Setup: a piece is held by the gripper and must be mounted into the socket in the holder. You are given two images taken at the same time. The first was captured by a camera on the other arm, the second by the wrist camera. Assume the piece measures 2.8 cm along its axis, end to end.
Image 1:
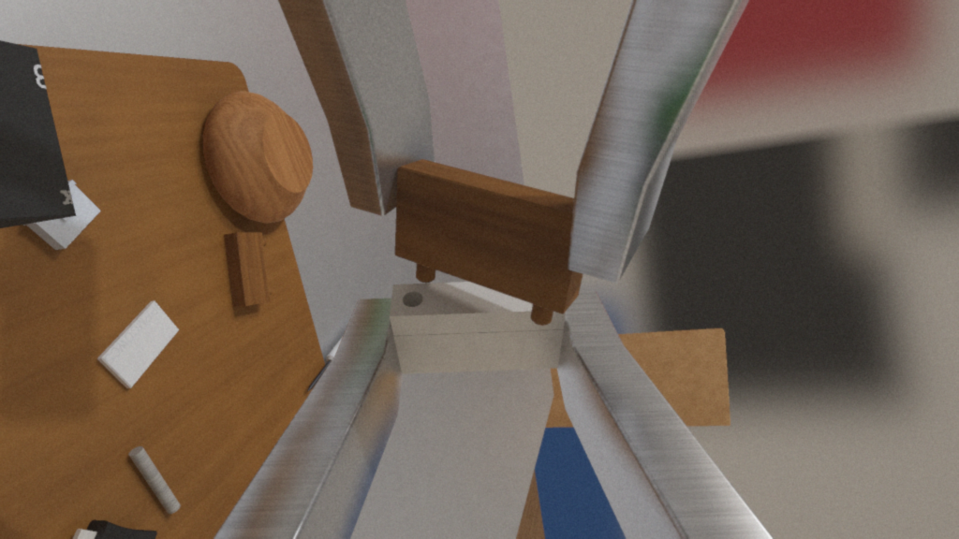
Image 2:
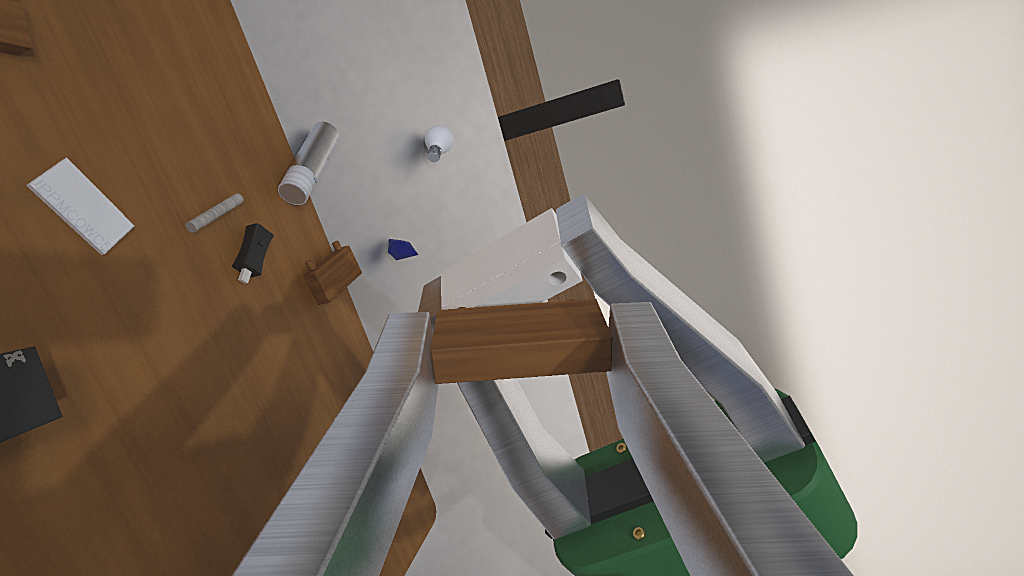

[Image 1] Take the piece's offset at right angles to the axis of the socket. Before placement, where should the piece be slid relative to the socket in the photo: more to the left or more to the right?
It should be slid more to the left.
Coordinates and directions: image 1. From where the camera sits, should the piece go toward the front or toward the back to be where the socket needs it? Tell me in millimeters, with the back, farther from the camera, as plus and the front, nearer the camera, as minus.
+2.0 mm
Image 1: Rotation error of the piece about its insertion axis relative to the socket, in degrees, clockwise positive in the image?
+31
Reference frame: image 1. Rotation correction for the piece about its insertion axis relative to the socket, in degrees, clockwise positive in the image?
-31
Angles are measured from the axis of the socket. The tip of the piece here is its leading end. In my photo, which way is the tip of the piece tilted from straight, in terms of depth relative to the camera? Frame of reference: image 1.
Toward the camera
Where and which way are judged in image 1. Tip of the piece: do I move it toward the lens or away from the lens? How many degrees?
Away from the lens, 18°
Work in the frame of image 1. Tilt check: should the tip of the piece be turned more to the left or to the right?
right
